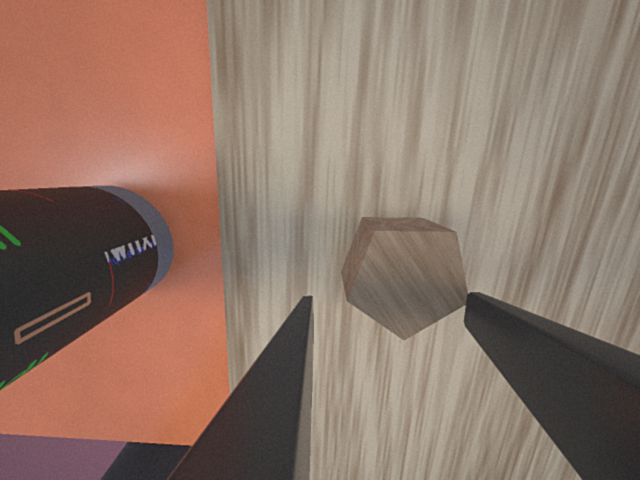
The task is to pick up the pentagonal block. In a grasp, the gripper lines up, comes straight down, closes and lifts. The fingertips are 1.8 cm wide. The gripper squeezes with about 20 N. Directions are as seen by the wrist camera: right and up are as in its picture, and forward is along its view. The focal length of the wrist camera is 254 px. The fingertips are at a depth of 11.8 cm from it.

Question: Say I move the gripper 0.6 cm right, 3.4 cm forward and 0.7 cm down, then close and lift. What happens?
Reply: It slips out as the fingers close.
